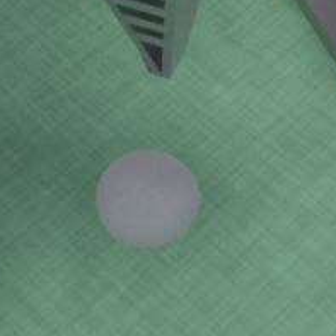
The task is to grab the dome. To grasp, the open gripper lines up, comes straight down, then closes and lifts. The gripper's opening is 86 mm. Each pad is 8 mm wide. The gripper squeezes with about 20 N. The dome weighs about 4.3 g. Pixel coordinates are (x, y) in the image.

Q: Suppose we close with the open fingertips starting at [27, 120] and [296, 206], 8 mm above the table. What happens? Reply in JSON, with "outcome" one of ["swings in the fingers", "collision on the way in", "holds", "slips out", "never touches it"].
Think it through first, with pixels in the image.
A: Way in: clear.
The fingers overlap it by 6 mm from their tips.
They meet a corner or a slope.
That's too steep for friction to hold.
Answer: {"outcome": "slips out"}
